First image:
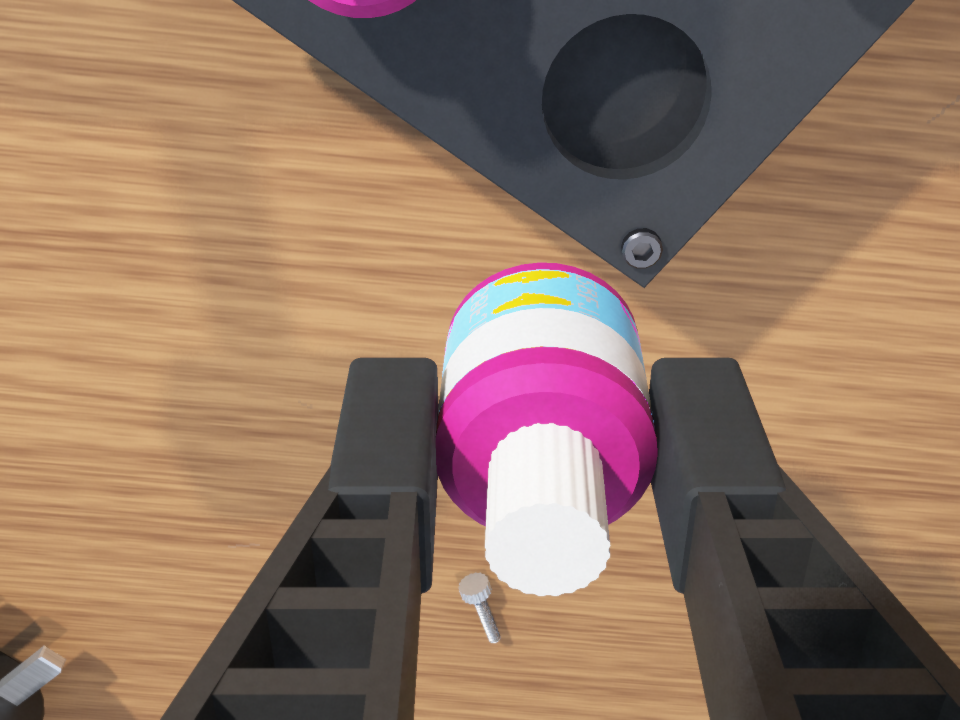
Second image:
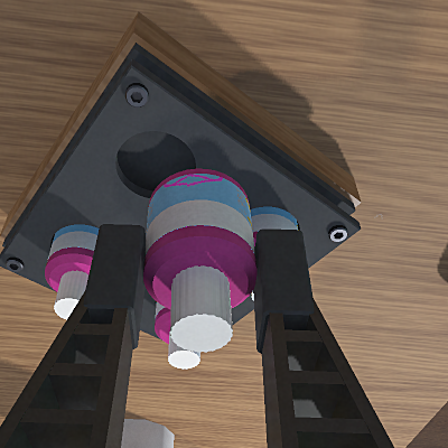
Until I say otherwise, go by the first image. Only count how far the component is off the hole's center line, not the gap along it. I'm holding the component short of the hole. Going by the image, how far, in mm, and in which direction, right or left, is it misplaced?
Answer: 16.5 mm, left

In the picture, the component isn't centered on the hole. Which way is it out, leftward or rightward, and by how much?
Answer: Leftward, 16.5 mm

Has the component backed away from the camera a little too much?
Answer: Yes

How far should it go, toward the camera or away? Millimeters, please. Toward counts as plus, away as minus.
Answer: +13.6 mm
